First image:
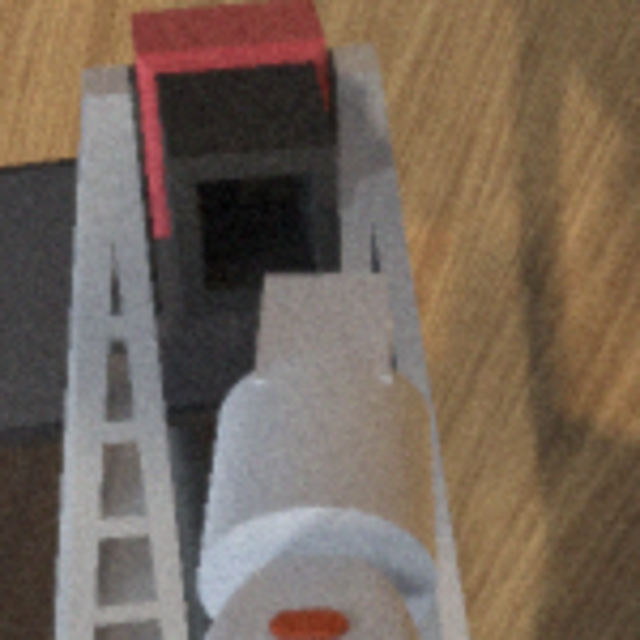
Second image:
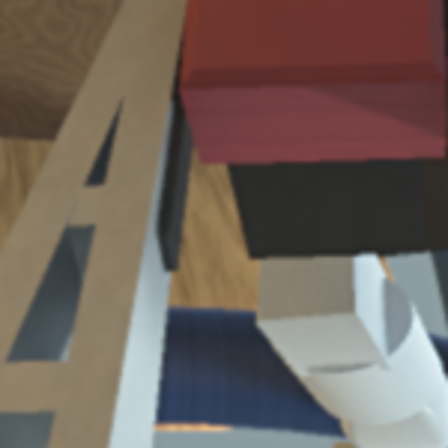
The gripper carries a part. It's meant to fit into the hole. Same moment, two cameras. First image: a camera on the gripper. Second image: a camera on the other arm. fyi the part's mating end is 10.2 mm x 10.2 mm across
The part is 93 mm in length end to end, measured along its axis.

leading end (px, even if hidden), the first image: (329, 331)
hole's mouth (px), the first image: (258, 233)
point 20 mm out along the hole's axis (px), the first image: (282, 341)
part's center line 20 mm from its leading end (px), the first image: (324, 436)
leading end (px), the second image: (306, 269)
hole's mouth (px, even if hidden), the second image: (336, 178)
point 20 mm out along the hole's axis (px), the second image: (347, 272)
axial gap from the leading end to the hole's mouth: 19 mm
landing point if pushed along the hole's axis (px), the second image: (291, 177)
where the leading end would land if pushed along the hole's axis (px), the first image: (302, 226)

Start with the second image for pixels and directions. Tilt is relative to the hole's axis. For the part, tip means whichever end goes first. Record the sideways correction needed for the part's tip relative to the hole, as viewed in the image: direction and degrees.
Right, 9°

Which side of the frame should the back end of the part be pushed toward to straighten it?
Left

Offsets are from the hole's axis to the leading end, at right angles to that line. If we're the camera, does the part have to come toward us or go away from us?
toward us

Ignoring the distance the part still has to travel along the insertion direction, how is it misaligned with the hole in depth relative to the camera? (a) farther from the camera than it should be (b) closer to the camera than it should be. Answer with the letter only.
a

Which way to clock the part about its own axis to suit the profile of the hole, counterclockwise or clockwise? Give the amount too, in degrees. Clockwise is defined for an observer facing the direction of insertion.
0 degrees

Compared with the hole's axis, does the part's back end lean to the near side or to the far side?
far side

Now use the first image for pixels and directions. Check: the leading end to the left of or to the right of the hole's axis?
right

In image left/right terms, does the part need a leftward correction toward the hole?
Yes
